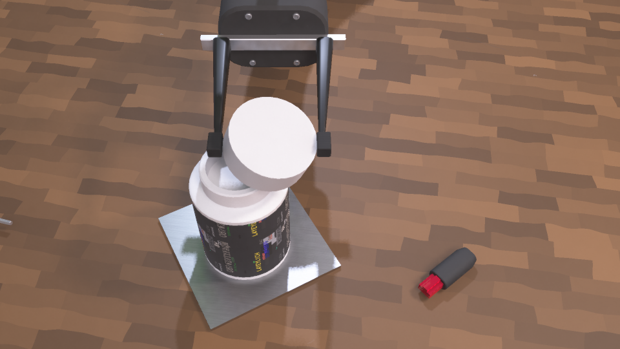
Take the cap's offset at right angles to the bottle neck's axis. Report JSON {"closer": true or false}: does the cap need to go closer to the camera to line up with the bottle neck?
{"closer": false}
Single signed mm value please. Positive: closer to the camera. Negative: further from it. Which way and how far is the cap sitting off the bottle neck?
5.3
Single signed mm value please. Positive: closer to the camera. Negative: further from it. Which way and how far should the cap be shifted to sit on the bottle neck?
-5.3
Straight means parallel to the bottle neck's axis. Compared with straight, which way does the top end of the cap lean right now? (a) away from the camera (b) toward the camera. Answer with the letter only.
b
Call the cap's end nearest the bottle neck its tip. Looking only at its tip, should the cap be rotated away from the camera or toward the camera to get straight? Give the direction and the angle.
Toward the camera, 15°
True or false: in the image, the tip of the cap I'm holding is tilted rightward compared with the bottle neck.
False
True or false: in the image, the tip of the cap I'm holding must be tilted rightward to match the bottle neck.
True
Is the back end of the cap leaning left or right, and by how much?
Right, 16°
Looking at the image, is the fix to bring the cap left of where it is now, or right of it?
The fix is to bring it left.
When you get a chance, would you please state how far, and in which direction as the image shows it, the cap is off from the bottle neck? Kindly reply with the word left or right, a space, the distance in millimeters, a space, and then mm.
right 20.2 mm
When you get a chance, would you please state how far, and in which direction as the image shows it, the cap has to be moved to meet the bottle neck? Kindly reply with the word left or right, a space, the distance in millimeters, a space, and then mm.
left 20.2 mm
